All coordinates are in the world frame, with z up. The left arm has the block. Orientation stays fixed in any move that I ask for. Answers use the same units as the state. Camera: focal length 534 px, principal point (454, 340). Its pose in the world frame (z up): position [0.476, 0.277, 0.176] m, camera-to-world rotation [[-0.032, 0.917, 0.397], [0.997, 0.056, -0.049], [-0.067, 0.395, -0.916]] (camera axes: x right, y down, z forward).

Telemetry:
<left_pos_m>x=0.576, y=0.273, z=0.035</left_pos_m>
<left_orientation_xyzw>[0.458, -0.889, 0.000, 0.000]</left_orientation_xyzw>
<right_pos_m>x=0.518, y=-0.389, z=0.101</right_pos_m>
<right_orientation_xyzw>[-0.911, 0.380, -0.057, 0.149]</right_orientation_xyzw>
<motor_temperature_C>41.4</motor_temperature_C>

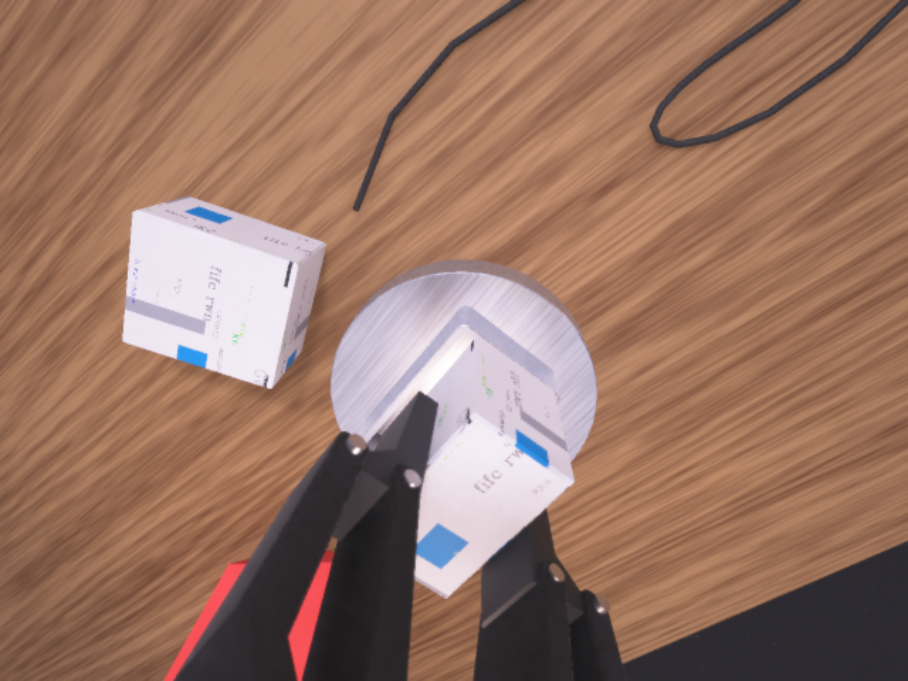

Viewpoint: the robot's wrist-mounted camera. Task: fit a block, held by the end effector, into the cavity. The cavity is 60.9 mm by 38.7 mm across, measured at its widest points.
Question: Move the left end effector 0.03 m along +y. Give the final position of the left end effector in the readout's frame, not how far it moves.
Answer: x=0.576, y=0.303, z=0.035
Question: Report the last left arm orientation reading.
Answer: [0.458, -0.889, 0.000, 0.000]
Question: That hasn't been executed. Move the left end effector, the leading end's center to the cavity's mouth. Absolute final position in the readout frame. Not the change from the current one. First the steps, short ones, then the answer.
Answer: Now at x=0.576, y=0.273, z=0.035
Move by x=0.004, y=-0.004, z=0.000
x: 0.576 + 0.004 = 0.580
y: 0.273 - 0.004 = 0.269
z: 0.035 + 0.000 = 0.035
Final answer: x=0.580, y=0.269, z=0.035
